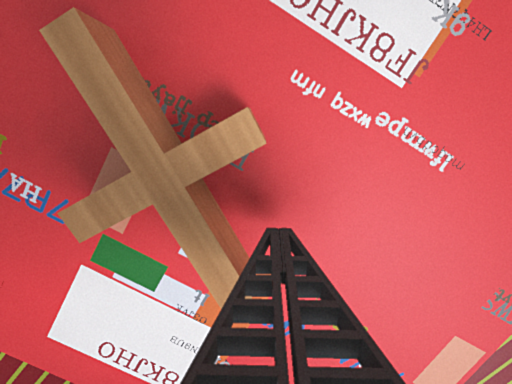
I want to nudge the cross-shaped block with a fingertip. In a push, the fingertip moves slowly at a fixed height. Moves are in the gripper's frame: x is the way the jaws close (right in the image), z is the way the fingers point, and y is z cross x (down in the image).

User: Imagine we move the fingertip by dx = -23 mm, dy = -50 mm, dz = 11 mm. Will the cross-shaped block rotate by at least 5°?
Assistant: Yes.
